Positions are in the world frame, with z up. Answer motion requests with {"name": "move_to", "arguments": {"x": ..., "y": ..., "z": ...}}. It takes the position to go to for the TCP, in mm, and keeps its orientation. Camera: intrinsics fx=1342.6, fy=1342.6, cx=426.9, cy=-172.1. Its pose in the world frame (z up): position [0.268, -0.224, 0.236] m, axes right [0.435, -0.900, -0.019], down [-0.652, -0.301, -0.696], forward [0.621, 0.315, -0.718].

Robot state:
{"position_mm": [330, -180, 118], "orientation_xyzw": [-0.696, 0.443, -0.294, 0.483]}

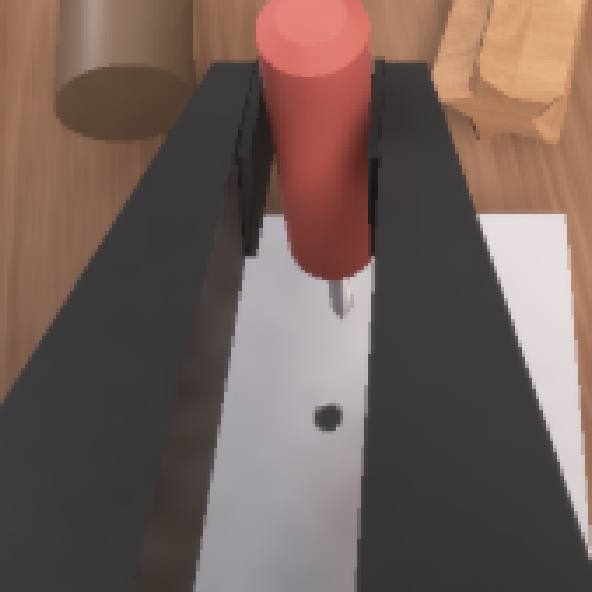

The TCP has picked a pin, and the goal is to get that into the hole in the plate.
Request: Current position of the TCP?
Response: [330, -180, 118]
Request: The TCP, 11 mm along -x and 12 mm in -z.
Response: {"name": "move_to", "arguments": {"x": 319, "y": -180, "z": 106}}
